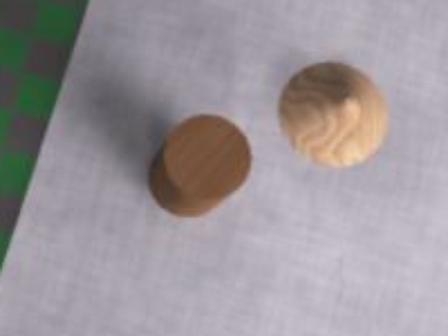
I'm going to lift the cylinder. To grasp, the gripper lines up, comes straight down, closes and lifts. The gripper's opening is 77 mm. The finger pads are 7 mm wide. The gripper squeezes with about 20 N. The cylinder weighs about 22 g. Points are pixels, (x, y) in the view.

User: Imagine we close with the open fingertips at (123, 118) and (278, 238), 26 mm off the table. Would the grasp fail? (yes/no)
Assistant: no
